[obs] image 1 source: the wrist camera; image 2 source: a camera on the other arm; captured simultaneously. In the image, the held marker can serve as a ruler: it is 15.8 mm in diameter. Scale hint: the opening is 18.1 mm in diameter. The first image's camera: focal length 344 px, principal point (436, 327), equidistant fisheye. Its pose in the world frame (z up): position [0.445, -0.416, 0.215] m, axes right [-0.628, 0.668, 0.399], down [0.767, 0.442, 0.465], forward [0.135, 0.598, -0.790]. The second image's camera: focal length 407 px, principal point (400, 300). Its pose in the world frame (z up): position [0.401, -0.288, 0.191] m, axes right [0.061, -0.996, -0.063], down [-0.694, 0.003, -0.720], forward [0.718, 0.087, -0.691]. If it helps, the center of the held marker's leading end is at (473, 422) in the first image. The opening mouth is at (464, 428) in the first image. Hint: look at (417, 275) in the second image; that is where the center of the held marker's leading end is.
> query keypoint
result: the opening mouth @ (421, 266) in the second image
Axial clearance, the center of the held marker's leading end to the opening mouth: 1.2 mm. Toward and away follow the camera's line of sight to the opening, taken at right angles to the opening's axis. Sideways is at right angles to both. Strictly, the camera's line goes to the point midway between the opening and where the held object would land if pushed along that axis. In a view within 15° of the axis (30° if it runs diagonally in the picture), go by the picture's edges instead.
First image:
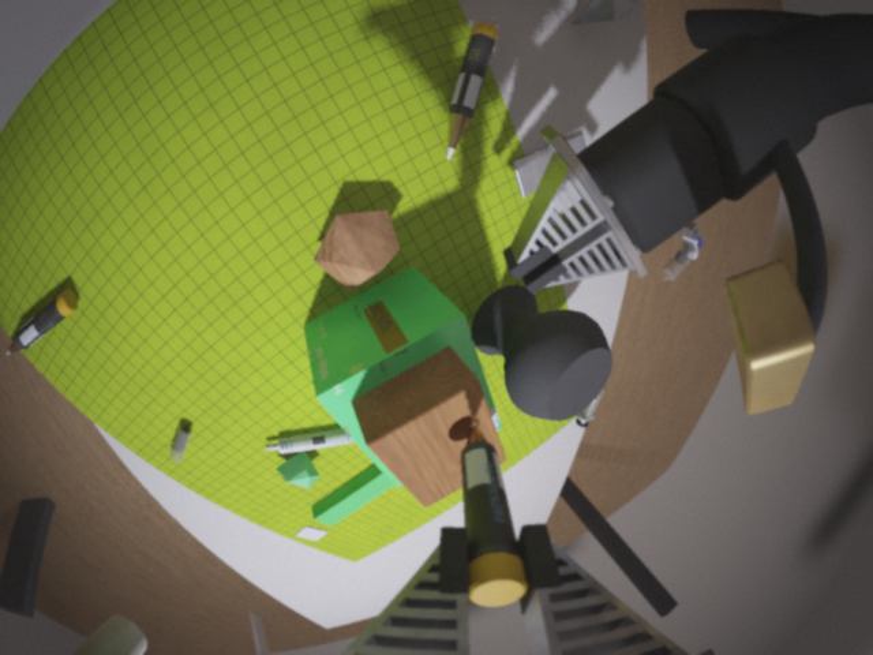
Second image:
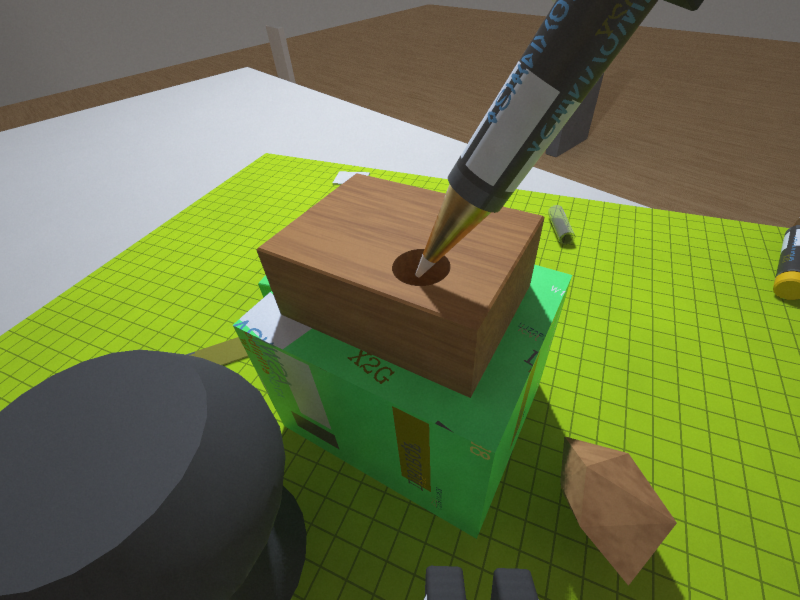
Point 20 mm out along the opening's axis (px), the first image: (483, 456)
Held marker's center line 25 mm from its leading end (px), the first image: (477, 449)
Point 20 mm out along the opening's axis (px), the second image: (419, 210)
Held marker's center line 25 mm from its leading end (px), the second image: (463, 208)
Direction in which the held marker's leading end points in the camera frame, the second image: [-0.45, 0.66, 0.60]
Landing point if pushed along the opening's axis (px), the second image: (417, 278)
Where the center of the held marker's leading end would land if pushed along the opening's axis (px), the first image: (472, 421)

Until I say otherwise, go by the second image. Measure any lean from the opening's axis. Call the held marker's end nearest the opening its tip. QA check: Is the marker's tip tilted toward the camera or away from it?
The tip is tilted 2° toward the camera.

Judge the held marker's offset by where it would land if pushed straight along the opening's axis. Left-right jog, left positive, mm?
-1.1 mm

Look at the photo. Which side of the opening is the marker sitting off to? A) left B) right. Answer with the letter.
A

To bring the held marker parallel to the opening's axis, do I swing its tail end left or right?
Left

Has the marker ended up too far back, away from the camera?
No

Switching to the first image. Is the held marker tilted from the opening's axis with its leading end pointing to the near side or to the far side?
Far side

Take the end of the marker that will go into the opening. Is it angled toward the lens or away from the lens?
Away from the lens

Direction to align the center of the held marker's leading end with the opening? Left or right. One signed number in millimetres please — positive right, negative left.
-5.6
